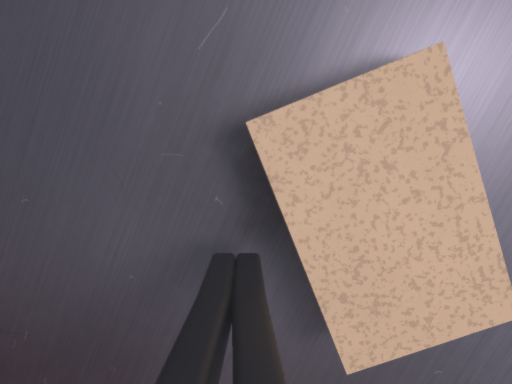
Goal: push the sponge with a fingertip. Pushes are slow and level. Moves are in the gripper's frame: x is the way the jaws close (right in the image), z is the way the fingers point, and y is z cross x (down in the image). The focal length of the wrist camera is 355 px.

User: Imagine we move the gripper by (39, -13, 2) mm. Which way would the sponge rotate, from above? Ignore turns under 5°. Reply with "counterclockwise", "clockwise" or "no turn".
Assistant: no turn

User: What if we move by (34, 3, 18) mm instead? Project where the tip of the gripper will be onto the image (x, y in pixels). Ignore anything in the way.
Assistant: (319, 249)

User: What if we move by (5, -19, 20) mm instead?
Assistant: (250, 201)
